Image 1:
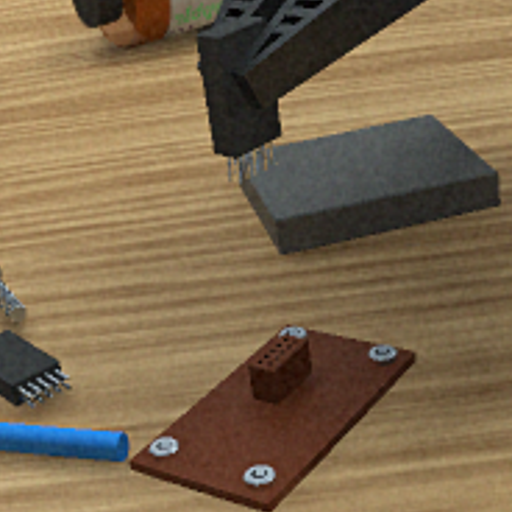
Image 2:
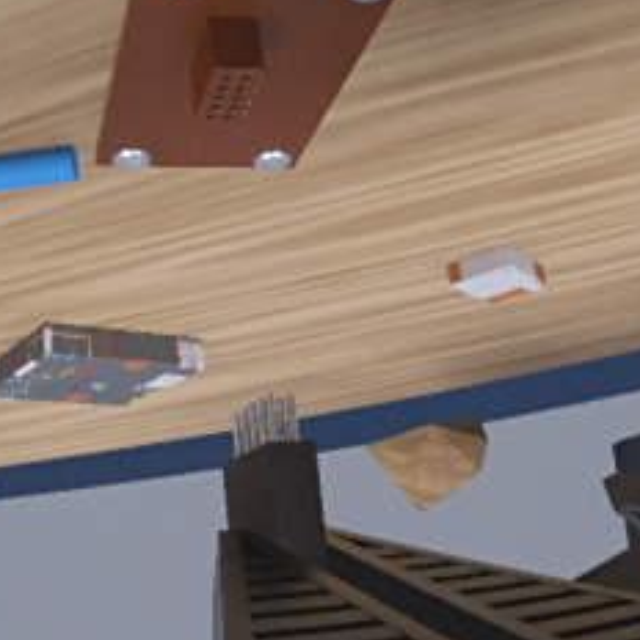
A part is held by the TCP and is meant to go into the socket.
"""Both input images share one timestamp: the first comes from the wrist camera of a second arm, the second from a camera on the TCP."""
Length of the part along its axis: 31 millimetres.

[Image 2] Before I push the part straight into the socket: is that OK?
Not yet. Turn the part 10° anticlockwise, as seen from its rear end. Then push it straight in.
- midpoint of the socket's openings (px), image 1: (278, 351)
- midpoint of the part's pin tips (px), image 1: (252, 172)
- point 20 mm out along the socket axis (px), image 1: (266, 269)
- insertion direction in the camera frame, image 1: [0.14, 0.91, 0.39]
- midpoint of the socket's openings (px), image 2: (228, 99)
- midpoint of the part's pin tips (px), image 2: (262, 404)
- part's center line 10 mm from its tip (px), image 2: (270, 485)
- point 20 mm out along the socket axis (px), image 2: (243, 234)
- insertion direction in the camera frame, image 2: [-0.08, -0.93, 0.37]
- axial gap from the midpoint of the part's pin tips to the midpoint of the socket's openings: 42.3 mm
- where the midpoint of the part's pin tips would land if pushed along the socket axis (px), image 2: (228, 99)
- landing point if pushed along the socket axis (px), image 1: (278, 351)
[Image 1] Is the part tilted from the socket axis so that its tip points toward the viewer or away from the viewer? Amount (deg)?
0°
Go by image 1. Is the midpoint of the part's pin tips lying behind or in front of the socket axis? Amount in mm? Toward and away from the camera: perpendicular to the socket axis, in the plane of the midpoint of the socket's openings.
0.0 mm
